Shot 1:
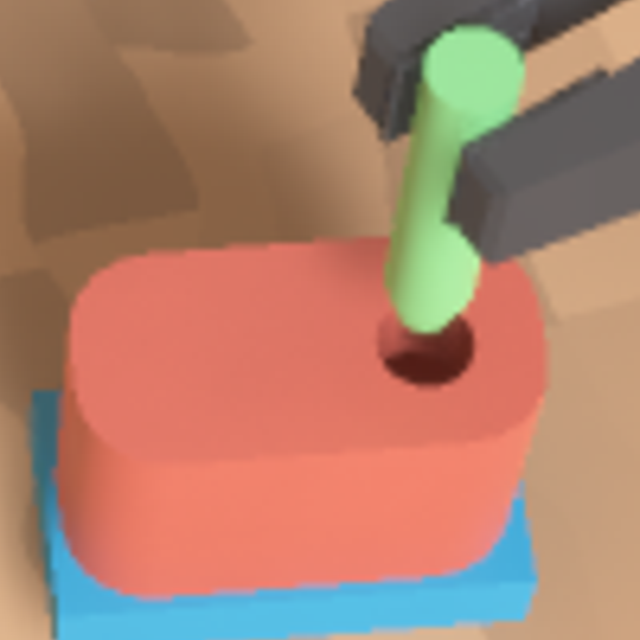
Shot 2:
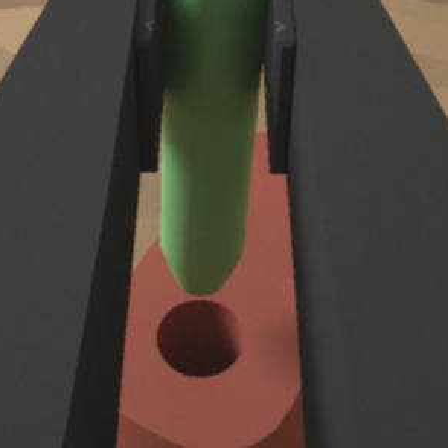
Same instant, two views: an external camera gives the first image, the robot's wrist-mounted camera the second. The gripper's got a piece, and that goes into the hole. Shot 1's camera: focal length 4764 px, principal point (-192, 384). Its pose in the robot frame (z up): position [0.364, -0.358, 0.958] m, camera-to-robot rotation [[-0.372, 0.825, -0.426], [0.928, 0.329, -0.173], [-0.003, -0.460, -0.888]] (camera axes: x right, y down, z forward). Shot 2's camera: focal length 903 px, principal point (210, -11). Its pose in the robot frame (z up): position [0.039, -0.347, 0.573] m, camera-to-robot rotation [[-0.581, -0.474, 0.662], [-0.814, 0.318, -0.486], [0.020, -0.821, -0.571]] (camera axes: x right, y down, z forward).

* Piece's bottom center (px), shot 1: (423, 306)
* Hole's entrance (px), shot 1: (425, 342)
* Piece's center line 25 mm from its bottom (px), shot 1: (447, 194)
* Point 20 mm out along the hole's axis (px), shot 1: (445, 259)
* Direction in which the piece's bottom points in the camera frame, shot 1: [0.01, 0.48, 0.88]
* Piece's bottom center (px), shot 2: (201, 274)
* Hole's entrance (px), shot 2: (200, 337)
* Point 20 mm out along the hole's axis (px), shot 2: (202, 236)
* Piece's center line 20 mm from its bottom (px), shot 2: (207, 162)
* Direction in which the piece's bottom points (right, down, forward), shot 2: [-0.04, 0.82, 0.58]
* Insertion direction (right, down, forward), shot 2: [-0.02, 0.82, 0.57]
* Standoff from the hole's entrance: 10.7 mm
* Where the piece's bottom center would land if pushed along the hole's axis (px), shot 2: (200, 325)
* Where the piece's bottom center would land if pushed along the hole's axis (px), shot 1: (413, 350)

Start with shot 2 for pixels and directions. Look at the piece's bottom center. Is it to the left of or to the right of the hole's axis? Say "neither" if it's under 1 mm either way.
neither

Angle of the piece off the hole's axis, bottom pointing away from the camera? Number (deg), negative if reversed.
0

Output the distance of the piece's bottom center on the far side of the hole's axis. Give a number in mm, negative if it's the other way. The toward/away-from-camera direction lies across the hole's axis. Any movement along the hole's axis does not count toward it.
1.8

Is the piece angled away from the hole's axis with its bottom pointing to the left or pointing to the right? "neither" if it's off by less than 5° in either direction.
neither
